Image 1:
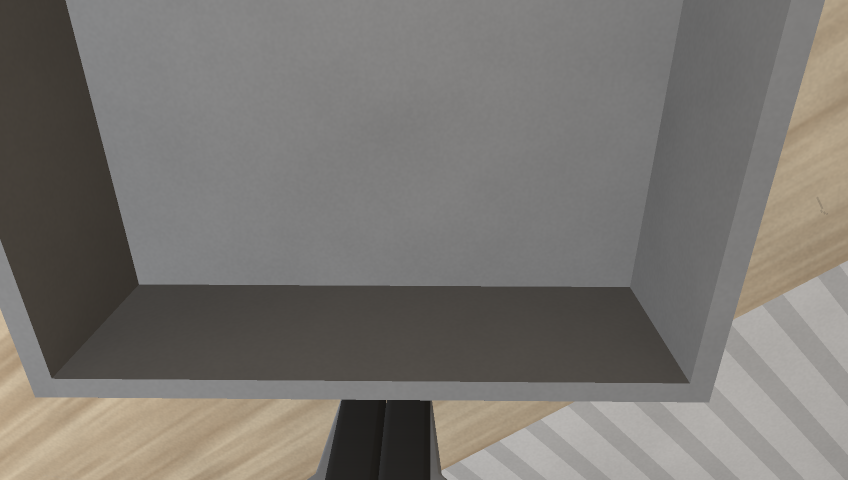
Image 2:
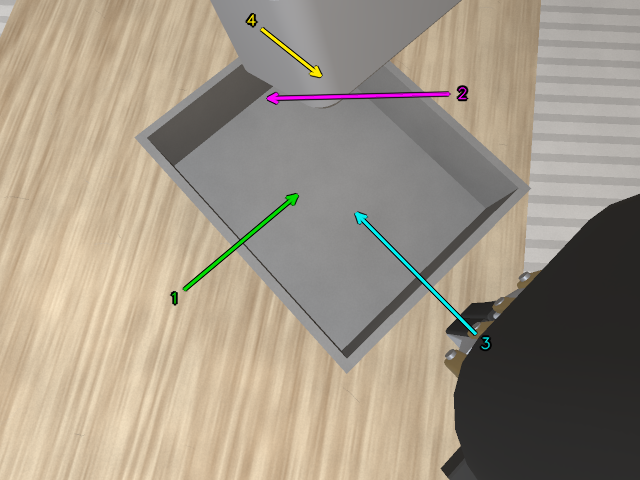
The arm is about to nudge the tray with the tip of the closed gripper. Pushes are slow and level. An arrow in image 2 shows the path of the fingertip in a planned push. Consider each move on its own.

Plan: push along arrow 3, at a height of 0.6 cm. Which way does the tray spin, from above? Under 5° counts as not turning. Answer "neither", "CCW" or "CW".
neither

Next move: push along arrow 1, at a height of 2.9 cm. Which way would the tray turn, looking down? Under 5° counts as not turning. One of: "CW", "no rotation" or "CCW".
no rotation
